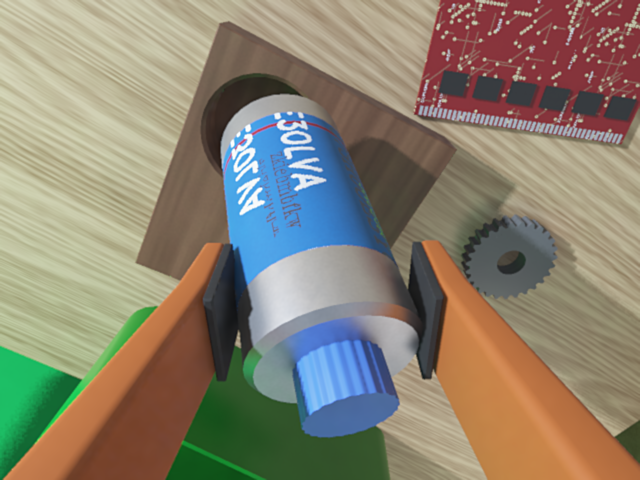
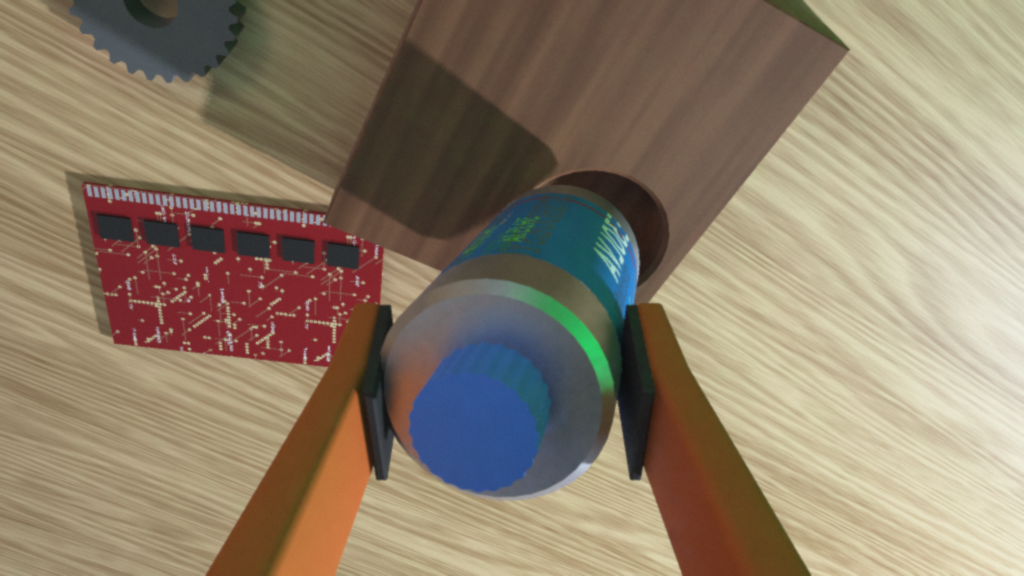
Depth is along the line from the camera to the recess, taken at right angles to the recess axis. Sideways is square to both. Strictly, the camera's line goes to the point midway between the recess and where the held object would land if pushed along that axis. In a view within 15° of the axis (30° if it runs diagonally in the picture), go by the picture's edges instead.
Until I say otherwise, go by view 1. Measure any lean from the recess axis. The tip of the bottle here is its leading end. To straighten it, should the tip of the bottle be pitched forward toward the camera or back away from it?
The tip should be pitched back away from the camera.
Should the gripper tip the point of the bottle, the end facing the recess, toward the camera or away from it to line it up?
Away from it
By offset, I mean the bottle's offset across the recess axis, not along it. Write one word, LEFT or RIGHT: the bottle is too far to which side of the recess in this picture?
RIGHT
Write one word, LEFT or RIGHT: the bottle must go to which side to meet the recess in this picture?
LEFT
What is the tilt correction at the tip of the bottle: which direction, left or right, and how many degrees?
Right, 18°
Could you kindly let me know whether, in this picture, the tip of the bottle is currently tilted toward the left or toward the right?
The tip is tilted toward the left.
